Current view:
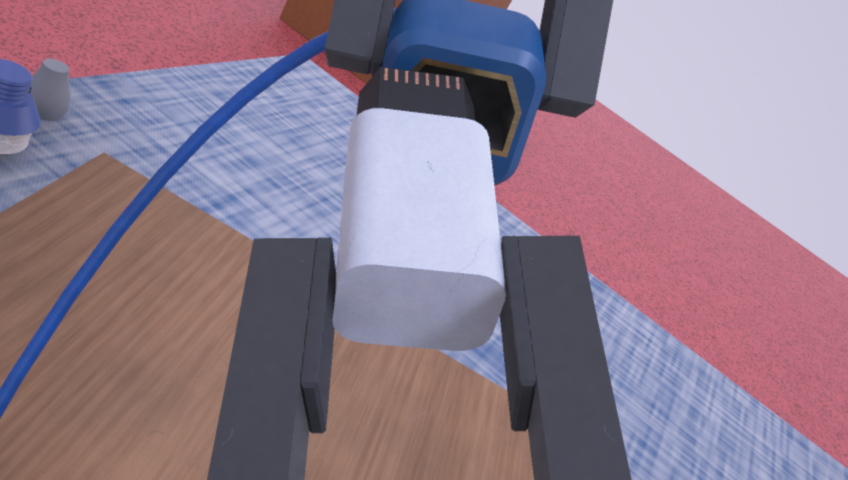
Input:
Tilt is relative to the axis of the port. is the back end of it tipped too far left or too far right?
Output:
right
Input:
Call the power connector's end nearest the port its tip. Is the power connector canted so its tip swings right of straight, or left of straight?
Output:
Left
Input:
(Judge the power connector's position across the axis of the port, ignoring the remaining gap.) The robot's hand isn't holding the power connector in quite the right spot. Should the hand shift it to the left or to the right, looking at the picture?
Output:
It should shift it to the right.
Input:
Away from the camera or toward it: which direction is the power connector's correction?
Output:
Away from the camera.
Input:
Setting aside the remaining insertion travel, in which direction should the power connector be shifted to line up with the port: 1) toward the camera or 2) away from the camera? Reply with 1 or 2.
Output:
2
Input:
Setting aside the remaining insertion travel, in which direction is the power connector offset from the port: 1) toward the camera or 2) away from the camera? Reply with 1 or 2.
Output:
1
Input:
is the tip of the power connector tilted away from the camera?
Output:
no
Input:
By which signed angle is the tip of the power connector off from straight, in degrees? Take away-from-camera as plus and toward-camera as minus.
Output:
-5°
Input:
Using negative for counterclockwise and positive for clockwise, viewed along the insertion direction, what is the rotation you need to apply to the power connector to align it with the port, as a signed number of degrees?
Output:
+2°
